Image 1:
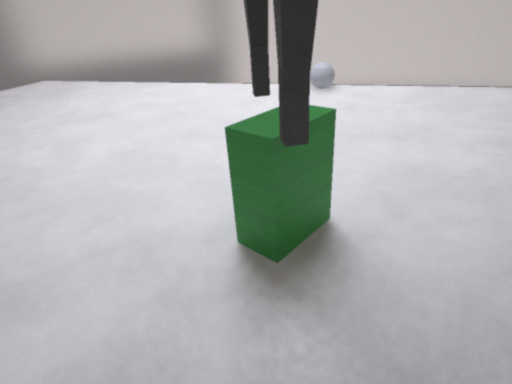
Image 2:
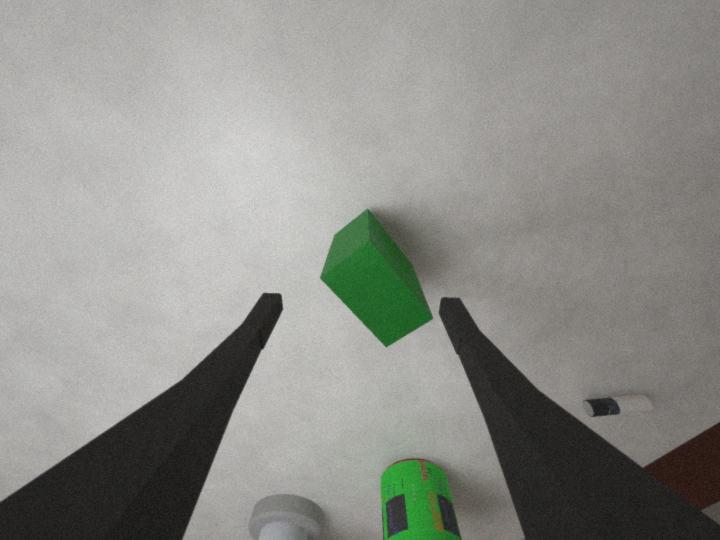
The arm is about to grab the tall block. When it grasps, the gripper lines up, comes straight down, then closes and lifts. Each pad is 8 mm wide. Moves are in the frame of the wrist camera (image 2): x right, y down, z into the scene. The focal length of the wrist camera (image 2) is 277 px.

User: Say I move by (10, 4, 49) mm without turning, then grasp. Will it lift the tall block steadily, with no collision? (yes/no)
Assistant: no

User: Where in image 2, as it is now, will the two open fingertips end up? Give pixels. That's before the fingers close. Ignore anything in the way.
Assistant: (317, 299) and (432, 302)

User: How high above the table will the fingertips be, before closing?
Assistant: 28 mm

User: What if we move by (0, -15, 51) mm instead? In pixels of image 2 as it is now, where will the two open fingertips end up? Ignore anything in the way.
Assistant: (303, 271) and (417, 274)

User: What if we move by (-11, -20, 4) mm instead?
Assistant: (263, 261) and (415, 265)
